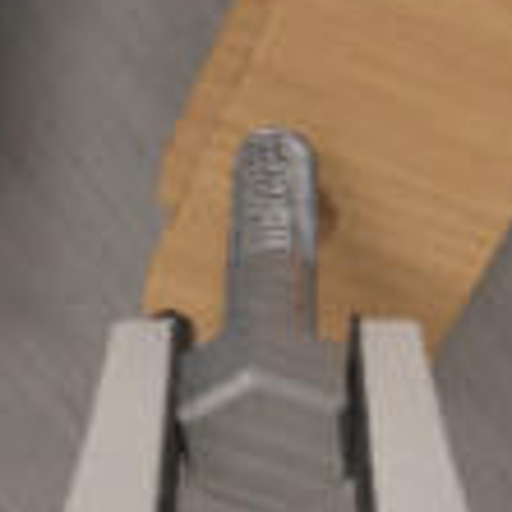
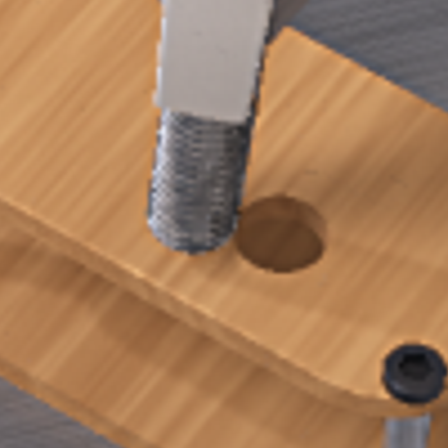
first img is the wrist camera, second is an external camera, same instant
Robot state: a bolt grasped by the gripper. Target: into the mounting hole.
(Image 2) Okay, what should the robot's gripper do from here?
Tilt the bolt's back end 3 degrees to the left, pivoting on its tip. Move the bolt 9.7 mm to the right and 1.4 mm further from the camera. Then guide it straight in.
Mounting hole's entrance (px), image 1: (294, 217)
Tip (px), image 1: (275, 161)
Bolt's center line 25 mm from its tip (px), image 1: (271, 285)
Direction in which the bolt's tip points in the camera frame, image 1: [0.02, -0.50, 0.87]
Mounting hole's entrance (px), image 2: (280, 234)
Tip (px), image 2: (191, 219)
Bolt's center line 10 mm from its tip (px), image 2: (200, 164)
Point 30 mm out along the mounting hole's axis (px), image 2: (299, 56)
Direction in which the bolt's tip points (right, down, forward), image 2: [-0.09, 0.53, 0.84]
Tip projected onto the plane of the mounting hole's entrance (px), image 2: (190, 236)
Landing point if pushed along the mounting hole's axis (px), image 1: (275, 149)
